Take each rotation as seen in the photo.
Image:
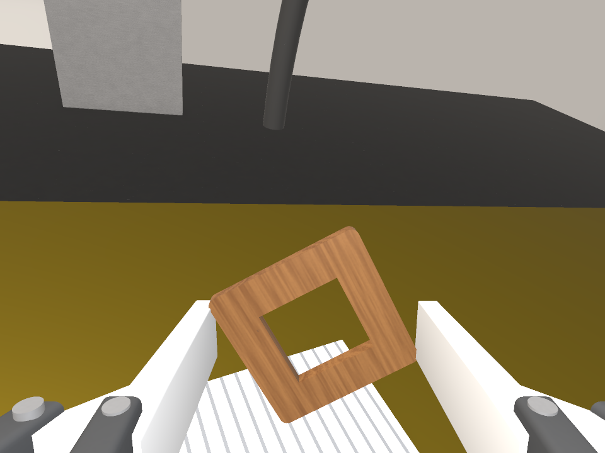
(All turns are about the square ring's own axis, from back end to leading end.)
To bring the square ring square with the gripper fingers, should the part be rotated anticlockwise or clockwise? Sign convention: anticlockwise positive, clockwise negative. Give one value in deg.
-27.6
